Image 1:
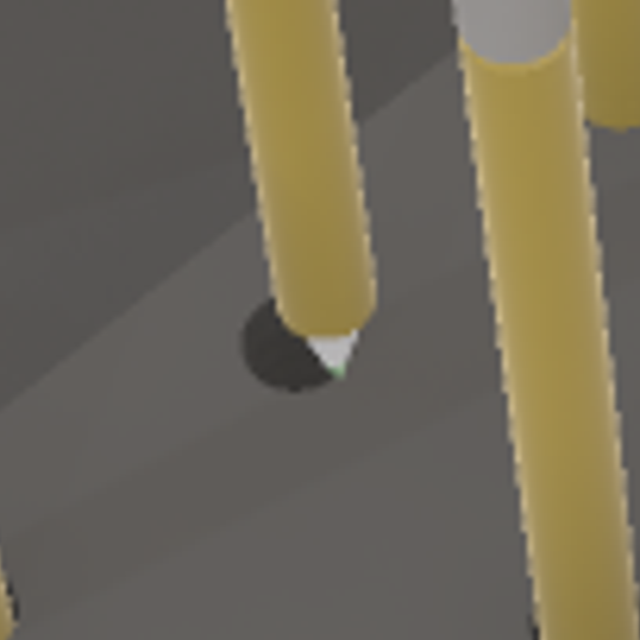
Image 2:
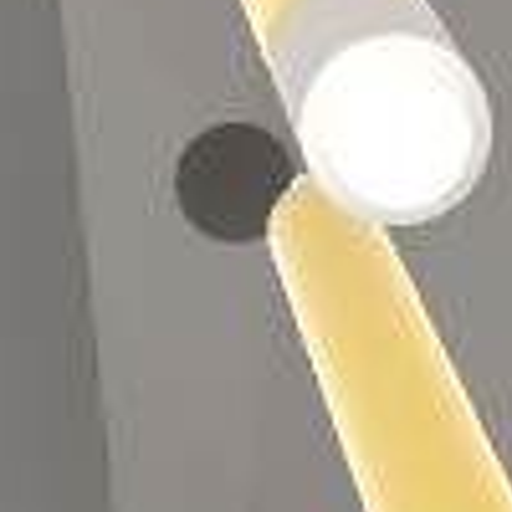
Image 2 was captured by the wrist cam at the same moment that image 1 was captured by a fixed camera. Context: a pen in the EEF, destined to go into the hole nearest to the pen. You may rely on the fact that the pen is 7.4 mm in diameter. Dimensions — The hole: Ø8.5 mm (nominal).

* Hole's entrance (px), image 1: [298, 341]
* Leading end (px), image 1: [337, 372]
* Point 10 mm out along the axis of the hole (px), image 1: [285, 273]
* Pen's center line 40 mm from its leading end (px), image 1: [294, 91]
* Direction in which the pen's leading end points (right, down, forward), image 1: [-0.03, 0.53, 0.85]
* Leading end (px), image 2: [301, 178]
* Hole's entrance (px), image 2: [235, 182]
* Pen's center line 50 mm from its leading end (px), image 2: [426, 473]
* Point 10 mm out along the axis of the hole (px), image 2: [251, 230]
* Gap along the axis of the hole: 1 mm
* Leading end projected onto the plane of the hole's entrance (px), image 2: [299, 173]
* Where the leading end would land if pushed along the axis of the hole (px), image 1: [338, 378]

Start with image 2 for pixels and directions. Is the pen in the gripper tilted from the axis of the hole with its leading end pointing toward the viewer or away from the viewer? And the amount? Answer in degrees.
0 degrees

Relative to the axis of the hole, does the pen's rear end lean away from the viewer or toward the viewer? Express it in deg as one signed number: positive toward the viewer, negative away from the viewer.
0

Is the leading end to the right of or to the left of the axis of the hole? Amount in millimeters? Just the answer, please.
Right, 4 mm

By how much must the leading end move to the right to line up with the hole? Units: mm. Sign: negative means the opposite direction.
-4

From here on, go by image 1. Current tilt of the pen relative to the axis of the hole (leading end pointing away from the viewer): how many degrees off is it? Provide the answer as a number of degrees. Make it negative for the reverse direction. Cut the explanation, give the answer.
0
